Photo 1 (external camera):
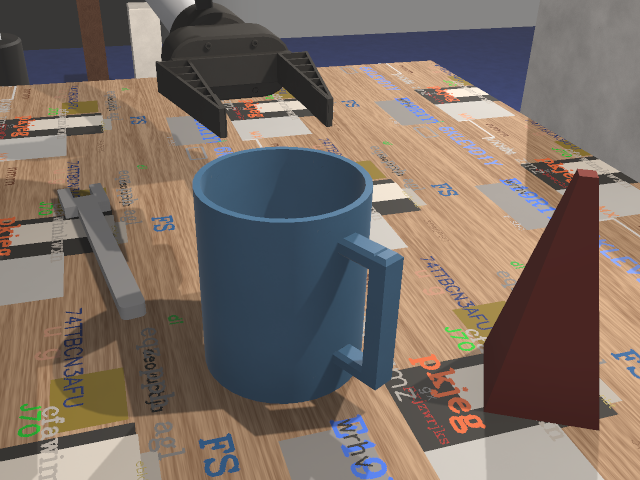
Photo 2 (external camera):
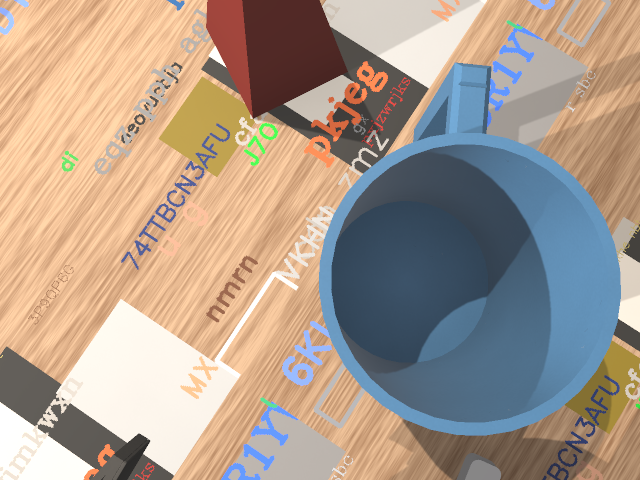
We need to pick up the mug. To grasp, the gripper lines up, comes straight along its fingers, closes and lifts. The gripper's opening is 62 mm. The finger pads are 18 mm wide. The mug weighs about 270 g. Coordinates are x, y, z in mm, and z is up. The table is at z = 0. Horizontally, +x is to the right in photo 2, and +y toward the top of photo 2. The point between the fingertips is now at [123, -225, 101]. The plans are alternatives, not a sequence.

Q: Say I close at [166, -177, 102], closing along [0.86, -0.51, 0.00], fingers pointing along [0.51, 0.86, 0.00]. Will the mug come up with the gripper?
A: No

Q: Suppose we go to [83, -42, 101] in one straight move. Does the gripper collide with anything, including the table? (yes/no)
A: no

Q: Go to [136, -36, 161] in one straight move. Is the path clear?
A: Yes

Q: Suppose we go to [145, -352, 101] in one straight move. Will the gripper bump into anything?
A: No
